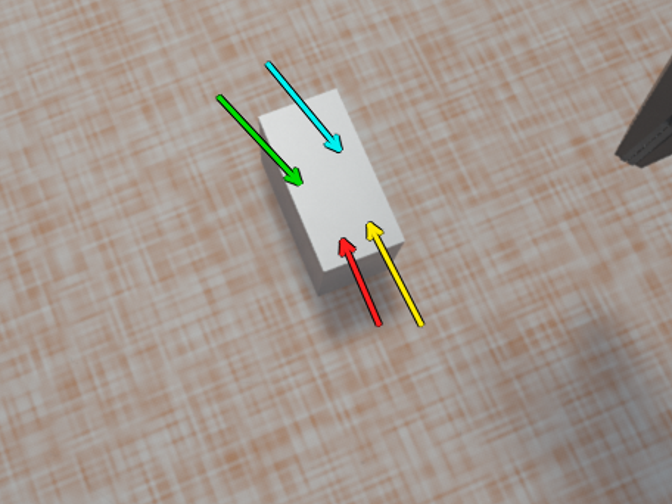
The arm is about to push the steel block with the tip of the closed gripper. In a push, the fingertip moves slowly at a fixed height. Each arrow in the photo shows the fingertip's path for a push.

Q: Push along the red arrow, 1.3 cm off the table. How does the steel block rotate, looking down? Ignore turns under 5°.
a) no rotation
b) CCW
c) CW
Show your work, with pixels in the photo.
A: The push goes from [378, 324] to [342, 241].
In the photo, it goes mostly up.
The center of mass is at [326, 197]. Projected to the push's height, it's at [325, 201].
The push's line passes through the center of mass.
Pushing up, through the center of mass, slides it with almost no turn.
Answer: a
